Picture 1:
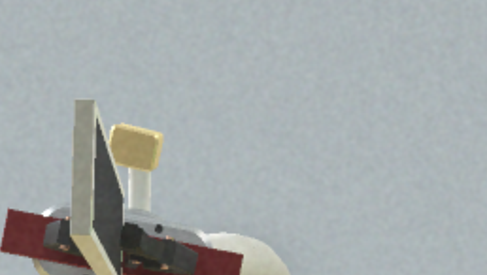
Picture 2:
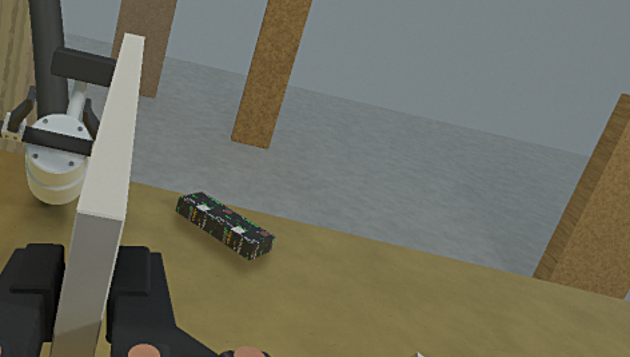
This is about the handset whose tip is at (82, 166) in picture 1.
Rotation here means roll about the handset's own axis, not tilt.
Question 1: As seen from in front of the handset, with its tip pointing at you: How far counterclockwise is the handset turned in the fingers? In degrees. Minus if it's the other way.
10
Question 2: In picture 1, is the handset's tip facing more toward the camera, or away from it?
toward
